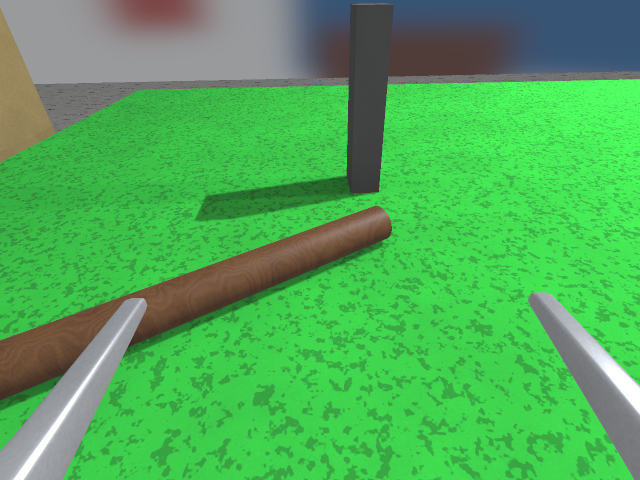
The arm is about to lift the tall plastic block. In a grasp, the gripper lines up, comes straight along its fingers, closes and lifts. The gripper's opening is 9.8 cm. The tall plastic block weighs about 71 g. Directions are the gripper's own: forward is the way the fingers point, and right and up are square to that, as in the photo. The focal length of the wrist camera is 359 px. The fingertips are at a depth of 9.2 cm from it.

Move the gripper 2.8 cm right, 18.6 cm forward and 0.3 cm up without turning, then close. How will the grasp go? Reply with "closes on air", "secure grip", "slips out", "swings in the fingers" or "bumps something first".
secure grip

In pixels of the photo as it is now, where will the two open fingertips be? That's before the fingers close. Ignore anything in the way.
[295, 103] and [440, 100]

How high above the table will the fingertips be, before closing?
6.3 cm
